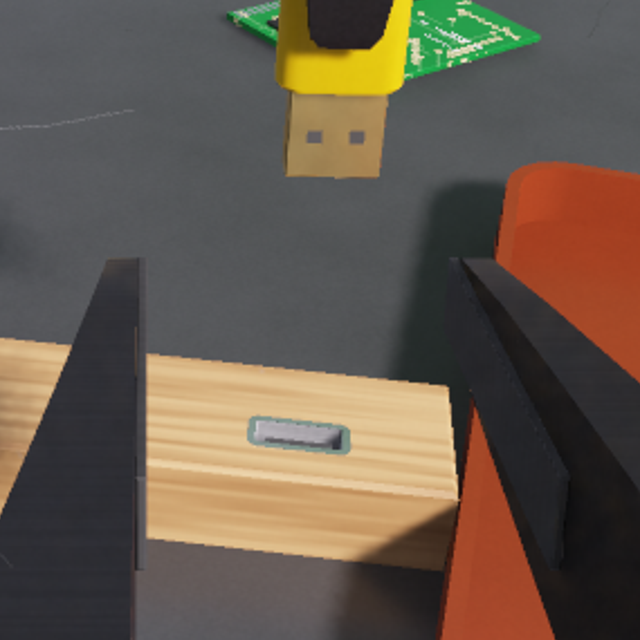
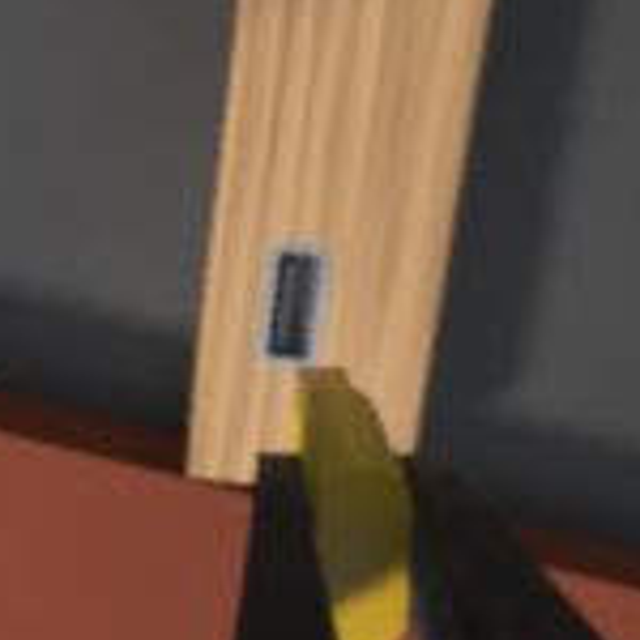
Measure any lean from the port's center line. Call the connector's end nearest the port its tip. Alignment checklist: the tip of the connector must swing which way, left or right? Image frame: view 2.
right
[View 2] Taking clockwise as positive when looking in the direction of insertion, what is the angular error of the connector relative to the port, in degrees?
-6°
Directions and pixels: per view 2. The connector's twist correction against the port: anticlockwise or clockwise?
The twist correction is clockwise.
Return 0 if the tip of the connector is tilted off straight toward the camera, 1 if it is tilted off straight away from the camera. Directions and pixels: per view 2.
1
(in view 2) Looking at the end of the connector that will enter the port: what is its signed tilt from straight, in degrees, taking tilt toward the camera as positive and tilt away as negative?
-2°
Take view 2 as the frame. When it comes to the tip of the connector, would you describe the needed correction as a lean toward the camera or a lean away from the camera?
Toward
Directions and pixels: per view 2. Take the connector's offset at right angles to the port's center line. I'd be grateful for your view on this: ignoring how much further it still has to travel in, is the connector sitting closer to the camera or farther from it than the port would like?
closer
